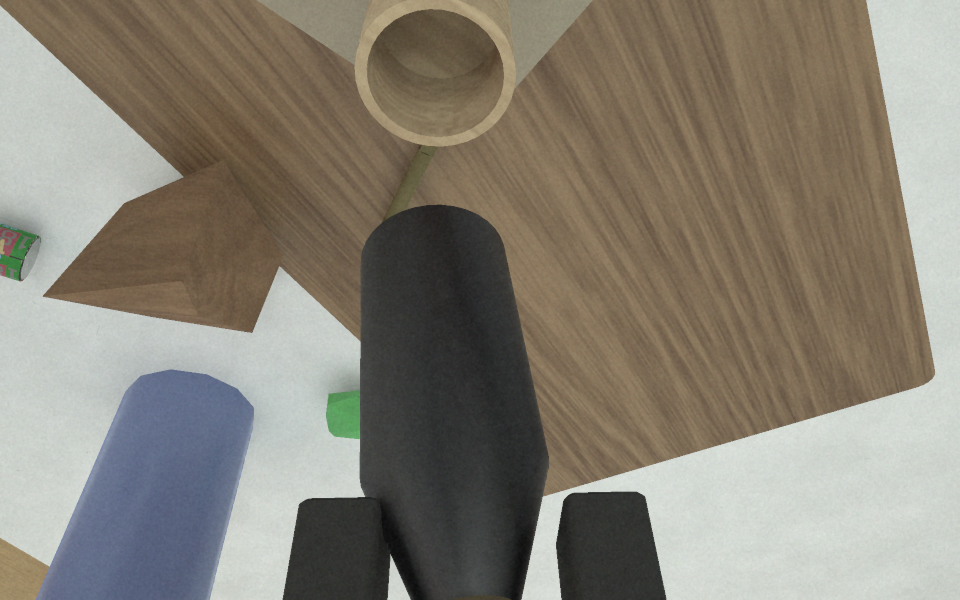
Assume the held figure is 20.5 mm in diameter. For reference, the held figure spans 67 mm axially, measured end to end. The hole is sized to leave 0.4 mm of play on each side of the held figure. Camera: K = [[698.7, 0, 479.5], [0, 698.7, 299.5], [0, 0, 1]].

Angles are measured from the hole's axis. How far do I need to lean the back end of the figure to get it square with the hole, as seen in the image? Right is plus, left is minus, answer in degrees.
-6°
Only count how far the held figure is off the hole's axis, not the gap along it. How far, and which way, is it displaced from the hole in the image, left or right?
1 mm right
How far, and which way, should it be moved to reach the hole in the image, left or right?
1 mm left
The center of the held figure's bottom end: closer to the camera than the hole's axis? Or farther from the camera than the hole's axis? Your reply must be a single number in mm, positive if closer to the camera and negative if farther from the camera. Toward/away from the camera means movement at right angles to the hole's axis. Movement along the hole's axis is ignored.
-14
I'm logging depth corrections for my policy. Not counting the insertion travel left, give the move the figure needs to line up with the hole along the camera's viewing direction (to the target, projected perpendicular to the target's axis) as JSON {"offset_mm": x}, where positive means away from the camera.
{"offset_mm": -14}
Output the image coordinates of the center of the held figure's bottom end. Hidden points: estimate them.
(433, 259)
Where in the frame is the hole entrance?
(435, 77)
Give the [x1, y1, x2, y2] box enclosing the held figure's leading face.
[364, 205, 501, 307]
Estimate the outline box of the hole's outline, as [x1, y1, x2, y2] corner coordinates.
[367, 9, 503, 136]
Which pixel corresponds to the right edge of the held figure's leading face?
(500, 259)
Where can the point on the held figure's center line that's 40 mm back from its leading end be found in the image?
(460, 519)
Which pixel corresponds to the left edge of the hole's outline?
(366, 71)
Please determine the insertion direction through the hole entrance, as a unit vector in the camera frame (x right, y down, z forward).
[-0.01, -0.71, 0.70]
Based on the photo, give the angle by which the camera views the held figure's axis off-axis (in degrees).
42°
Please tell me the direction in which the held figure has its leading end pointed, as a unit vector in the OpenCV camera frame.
[-0.12, -0.71, 0.70]
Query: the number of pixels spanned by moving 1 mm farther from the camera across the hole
6.0
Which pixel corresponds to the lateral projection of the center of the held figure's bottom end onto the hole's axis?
(428, 177)
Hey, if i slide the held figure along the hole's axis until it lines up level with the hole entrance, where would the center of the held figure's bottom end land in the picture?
(439, 155)
